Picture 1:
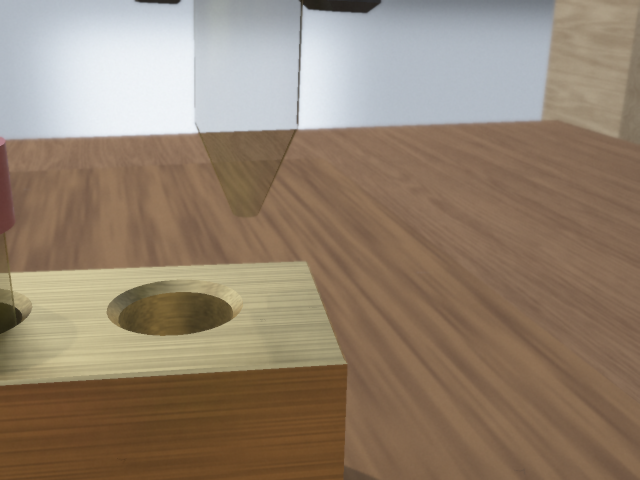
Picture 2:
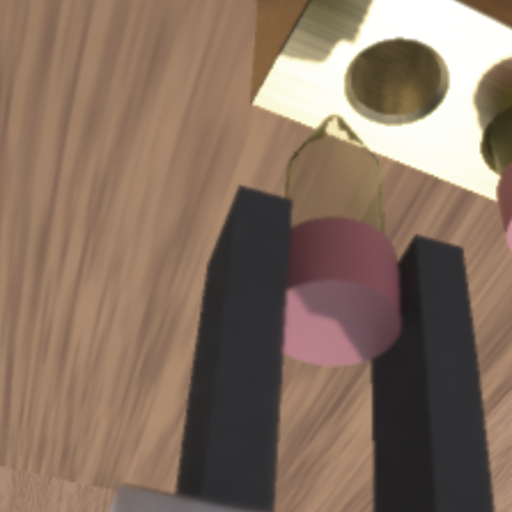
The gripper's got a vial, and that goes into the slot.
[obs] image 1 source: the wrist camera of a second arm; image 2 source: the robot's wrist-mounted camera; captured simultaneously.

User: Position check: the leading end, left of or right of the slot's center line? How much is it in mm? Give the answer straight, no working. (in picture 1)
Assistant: Right, 14.1 mm

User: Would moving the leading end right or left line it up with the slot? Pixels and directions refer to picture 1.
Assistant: Left

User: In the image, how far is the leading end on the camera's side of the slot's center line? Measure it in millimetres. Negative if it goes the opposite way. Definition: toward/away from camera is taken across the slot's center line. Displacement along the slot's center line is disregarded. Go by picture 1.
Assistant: -6.8

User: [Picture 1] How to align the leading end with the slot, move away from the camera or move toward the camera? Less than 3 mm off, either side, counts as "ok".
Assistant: Toward

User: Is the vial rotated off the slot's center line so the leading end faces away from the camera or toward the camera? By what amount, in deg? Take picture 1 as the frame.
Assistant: Toward, 1°

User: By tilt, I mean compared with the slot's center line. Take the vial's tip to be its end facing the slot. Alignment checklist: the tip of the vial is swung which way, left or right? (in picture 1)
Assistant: left

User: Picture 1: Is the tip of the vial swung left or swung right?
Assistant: It's swung left.
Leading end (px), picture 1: (245, 213)
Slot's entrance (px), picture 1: (176, 305)
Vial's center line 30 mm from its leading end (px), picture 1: (247, 59)
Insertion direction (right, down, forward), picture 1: [-0.02, 0.94, 0.33]
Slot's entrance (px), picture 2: (397, 83)
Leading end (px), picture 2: (334, 122)
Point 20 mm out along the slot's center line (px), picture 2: (405, 134)
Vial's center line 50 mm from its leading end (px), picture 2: (332, 293)
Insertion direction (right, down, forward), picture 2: [0.01, -0.69, 0.72]
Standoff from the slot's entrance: 16.1 mm
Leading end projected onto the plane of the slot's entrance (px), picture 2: (331, 82)
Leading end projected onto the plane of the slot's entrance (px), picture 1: (246, 288)
